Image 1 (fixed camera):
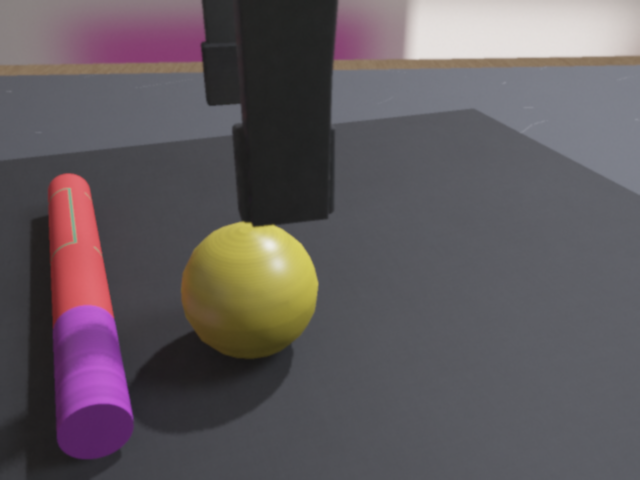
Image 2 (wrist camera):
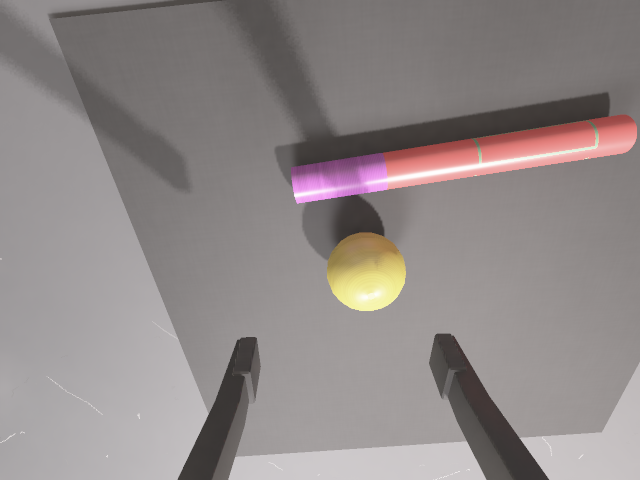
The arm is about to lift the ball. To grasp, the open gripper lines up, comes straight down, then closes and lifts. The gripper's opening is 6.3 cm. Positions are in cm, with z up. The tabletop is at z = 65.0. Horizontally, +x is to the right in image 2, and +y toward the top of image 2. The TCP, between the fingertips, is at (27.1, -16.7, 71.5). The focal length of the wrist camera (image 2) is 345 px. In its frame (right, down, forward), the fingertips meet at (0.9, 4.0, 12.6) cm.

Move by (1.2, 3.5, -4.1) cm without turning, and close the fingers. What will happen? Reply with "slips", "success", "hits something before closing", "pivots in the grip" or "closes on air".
closes on air

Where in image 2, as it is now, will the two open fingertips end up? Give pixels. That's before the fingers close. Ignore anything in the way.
(294, 216) and (444, 214)
